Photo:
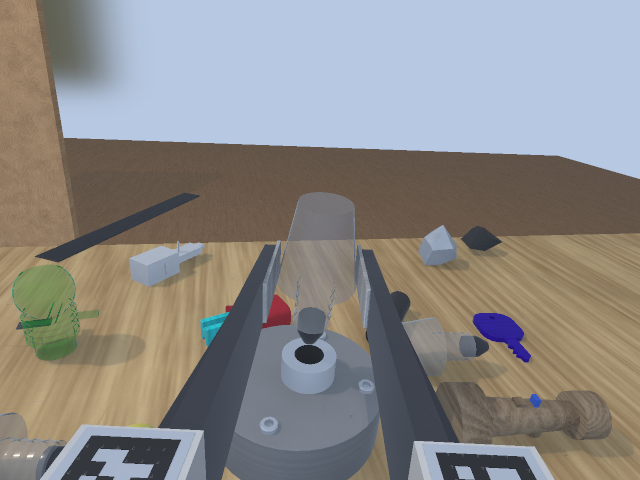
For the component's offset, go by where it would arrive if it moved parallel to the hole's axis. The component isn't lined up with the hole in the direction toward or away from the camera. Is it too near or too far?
Too near

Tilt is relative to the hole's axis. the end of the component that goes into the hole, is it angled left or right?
left

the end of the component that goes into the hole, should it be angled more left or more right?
right

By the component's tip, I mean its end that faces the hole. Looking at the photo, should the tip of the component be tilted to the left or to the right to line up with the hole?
To the right.

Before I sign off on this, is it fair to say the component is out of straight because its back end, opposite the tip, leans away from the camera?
No

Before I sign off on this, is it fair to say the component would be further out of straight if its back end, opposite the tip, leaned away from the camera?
No

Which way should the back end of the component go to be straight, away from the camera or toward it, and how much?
Away from the camera, 5 degrees.
